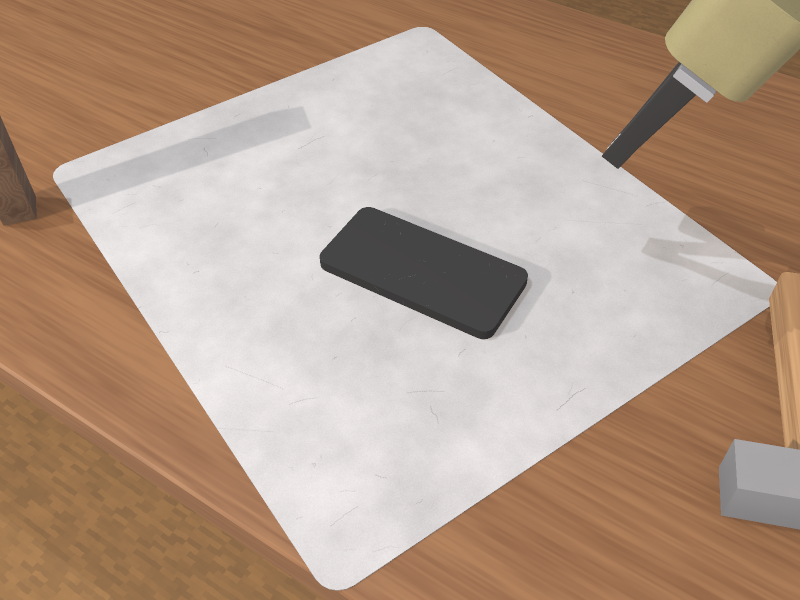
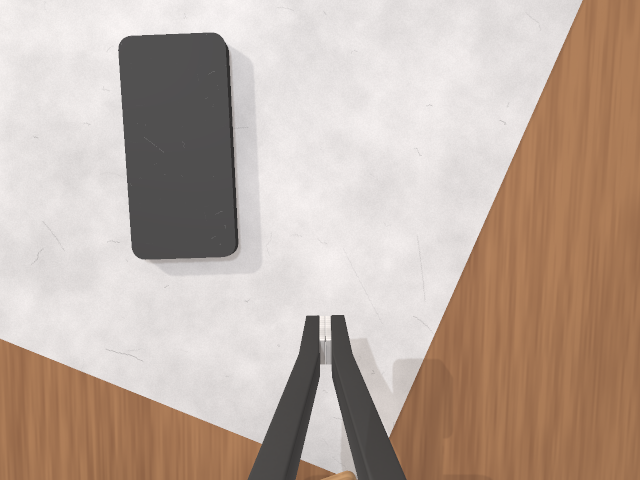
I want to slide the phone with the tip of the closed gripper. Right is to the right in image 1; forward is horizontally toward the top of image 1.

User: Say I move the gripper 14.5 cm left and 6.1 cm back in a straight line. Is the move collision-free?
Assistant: Yes
